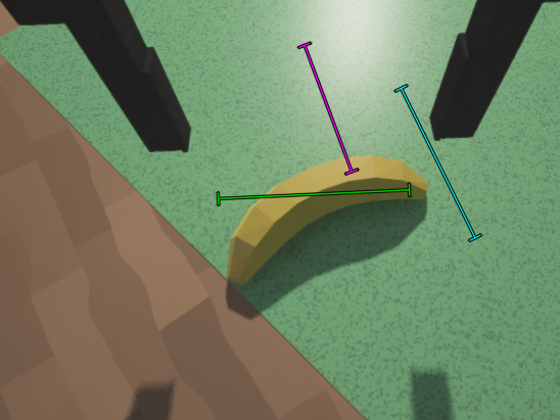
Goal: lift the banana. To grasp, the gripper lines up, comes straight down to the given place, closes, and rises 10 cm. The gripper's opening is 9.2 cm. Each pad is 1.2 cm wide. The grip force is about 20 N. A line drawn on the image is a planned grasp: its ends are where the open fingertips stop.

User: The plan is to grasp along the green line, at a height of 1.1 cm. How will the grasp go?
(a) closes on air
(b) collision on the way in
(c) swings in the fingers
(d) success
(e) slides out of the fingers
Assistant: b
